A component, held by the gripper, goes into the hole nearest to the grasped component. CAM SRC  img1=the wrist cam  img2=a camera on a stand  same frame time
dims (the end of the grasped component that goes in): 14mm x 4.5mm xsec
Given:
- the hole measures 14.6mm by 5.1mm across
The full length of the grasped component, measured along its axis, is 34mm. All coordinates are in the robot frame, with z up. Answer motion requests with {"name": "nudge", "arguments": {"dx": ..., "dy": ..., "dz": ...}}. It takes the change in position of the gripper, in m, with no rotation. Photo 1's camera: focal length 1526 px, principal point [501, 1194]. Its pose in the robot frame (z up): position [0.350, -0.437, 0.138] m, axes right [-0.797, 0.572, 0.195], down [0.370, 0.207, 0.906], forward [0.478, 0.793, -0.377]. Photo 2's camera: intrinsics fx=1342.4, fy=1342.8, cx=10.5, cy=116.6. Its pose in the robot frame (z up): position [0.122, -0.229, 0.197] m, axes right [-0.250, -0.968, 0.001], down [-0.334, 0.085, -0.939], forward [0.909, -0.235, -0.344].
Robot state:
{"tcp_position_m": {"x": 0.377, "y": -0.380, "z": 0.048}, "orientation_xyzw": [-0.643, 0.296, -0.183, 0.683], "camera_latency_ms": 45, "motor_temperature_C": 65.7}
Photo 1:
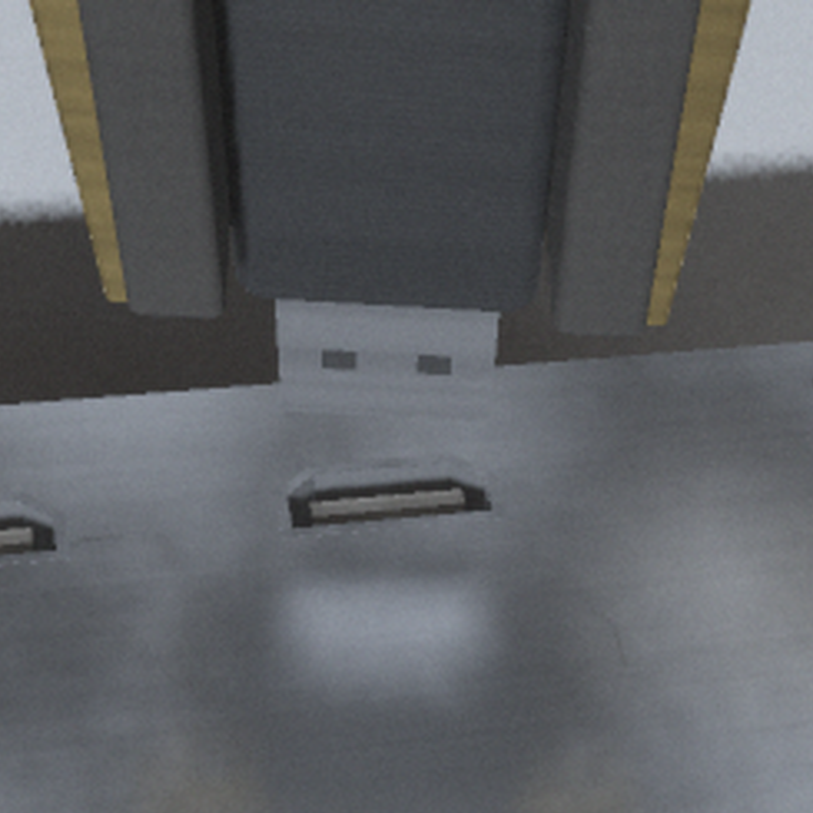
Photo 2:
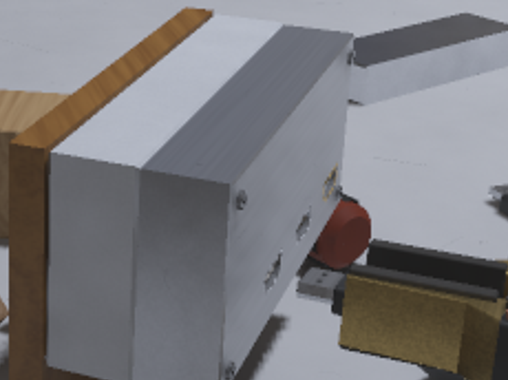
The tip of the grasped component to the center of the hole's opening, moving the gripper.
{"name": "nudge", "arguments": {"dx": 0.005, "dy": 0.006, "dz": 0.001}}

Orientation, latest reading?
[-0.643, 0.296, -0.183, 0.683]

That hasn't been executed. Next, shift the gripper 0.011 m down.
{"name": "nudge", "arguments": {"dx": 0.000, "dy": 0.000, "dz": -0.011}}
